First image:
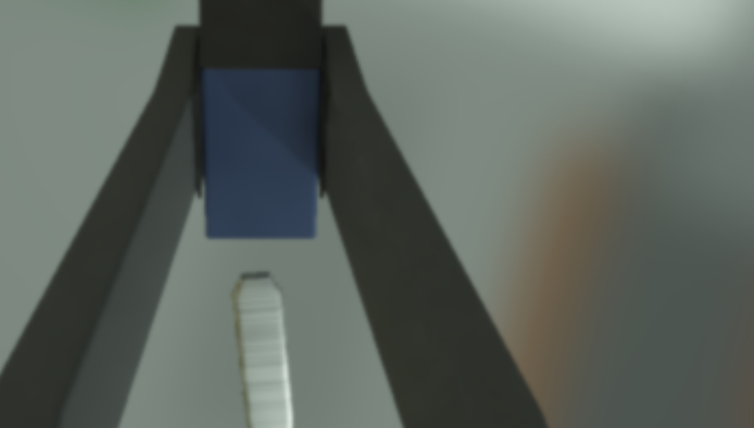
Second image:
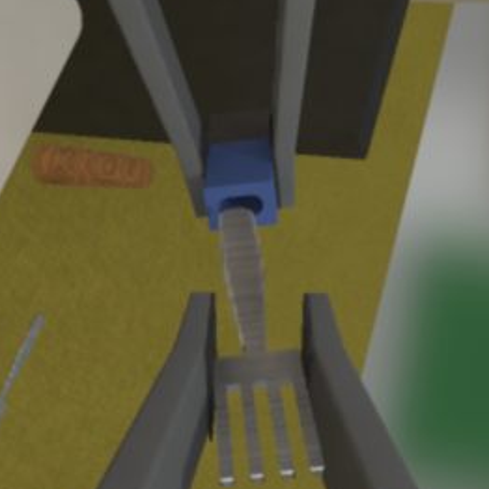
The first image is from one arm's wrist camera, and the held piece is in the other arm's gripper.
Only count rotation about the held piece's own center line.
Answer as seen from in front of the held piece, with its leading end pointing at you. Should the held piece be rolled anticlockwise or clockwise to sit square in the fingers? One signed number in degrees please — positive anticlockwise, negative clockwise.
5
